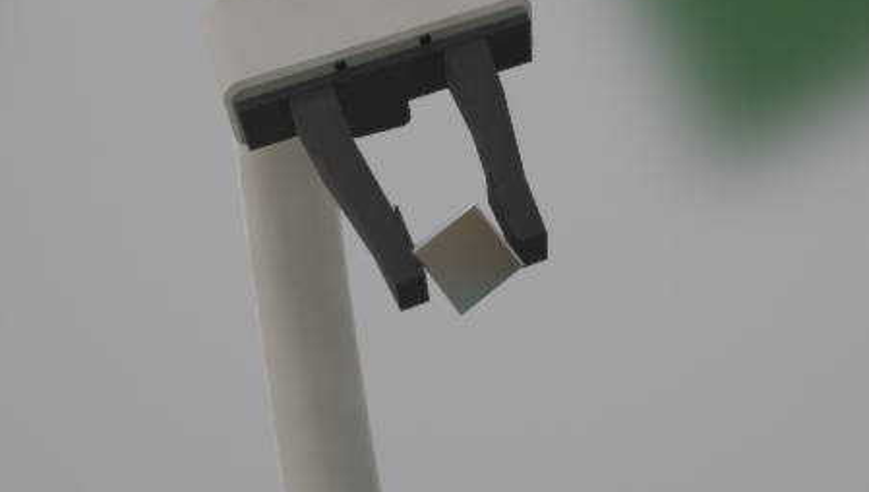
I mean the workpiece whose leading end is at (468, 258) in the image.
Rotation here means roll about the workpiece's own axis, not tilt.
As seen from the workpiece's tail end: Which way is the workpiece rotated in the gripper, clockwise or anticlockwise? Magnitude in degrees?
Clockwise, 20°

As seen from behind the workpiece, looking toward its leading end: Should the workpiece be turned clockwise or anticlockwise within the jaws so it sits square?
Anticlockwise

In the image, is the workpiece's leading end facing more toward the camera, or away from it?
Toward
